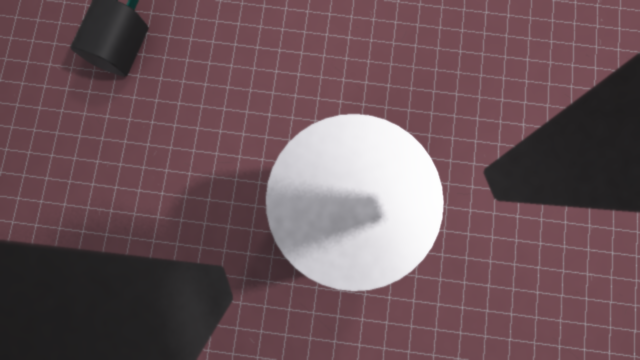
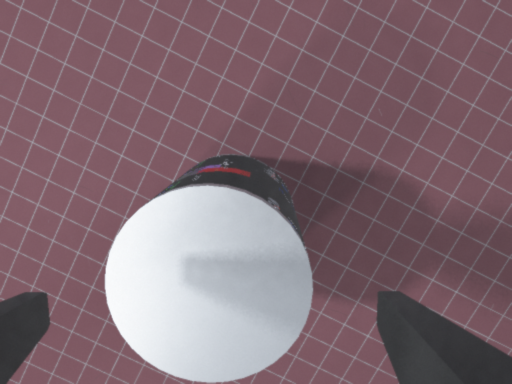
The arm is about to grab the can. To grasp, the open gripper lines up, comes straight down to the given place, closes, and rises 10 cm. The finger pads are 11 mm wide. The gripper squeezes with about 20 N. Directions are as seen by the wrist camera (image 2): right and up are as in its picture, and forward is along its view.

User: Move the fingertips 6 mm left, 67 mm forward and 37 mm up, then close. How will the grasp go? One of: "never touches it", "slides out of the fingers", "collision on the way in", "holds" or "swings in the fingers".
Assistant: slides out of the fingers

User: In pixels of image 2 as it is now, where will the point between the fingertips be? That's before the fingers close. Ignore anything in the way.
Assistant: [213, 174]

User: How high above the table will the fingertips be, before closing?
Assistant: 80 mm

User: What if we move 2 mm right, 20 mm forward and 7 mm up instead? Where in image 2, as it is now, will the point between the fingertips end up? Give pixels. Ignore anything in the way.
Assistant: [224, 266]

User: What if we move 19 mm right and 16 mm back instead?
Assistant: [289, 326]

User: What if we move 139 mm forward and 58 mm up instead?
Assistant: [235, 142]

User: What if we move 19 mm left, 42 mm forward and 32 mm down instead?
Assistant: [169, 367]

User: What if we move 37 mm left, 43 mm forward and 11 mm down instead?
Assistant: [118, 307]

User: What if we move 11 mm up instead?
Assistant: [211, 266]
